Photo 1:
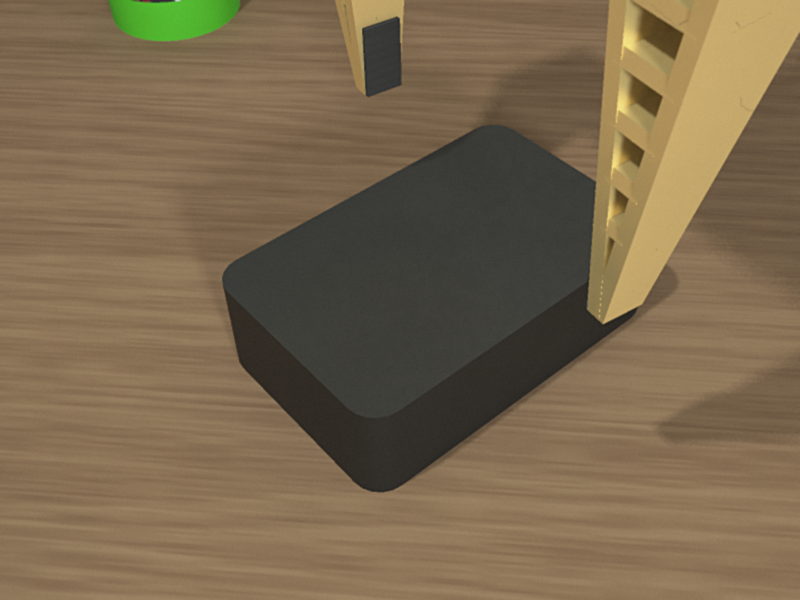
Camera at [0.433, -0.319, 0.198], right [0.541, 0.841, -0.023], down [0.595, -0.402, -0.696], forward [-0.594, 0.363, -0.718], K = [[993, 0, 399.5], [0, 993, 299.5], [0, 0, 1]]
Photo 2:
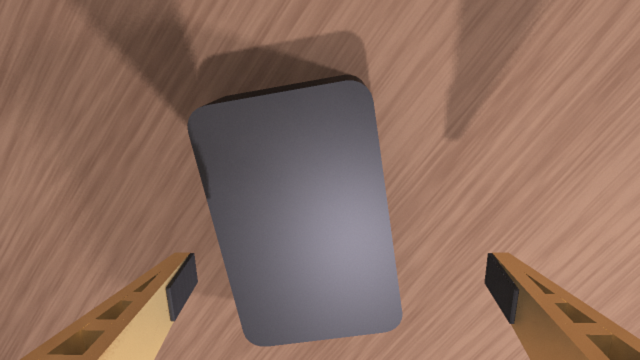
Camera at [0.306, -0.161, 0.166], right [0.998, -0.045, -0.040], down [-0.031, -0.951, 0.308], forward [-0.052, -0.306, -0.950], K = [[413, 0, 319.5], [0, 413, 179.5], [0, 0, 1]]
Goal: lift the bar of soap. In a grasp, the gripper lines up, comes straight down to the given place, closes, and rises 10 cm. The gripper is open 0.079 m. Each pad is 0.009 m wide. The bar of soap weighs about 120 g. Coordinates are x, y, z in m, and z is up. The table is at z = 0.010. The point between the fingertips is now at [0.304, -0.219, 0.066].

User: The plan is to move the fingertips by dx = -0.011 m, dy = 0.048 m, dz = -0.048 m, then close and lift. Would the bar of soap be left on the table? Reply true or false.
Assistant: true
